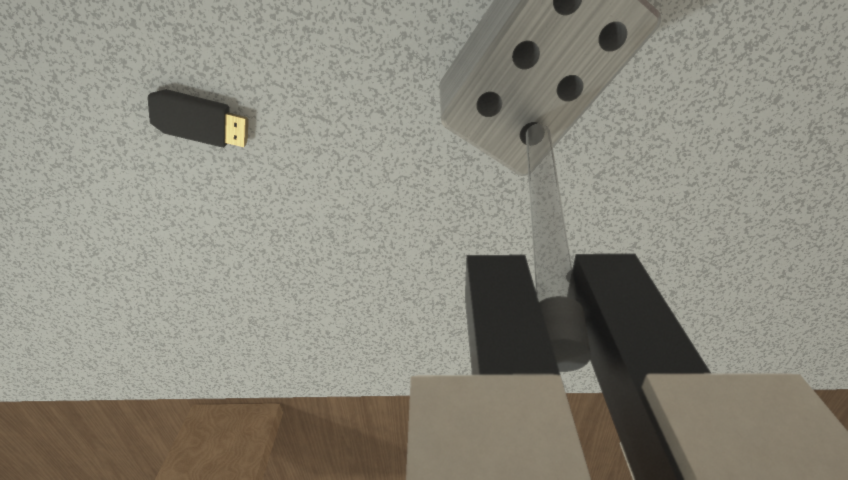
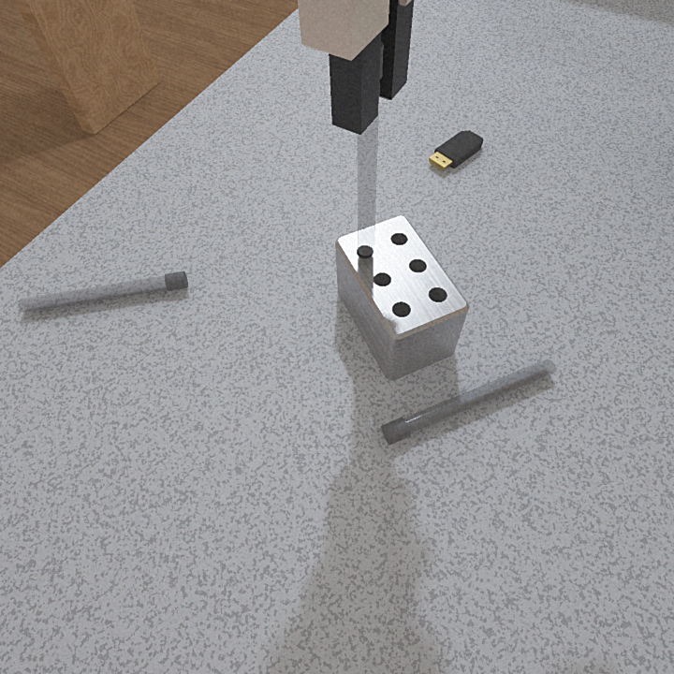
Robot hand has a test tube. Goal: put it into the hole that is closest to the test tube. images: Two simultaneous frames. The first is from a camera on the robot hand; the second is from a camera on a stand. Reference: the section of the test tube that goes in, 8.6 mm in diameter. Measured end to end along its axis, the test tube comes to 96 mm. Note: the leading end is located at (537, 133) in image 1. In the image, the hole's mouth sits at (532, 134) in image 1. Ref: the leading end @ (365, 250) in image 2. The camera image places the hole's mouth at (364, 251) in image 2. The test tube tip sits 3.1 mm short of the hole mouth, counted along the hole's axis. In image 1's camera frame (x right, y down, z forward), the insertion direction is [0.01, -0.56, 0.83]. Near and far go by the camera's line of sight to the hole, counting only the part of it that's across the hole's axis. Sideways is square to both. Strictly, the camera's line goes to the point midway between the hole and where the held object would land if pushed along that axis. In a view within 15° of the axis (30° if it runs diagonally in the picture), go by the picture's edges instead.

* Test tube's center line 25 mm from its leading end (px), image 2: (366, 208)
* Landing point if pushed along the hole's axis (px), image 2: (365, 254)
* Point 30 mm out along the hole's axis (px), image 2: (365, 208)
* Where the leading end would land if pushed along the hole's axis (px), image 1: (536, 130)

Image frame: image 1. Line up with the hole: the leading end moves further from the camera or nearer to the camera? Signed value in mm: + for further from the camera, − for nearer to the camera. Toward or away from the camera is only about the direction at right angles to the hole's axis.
0
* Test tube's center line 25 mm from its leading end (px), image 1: (541, 169)
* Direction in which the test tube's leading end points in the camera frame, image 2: [0.03, 0.65, 0.76]

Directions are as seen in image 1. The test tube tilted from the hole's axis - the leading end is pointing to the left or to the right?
Right
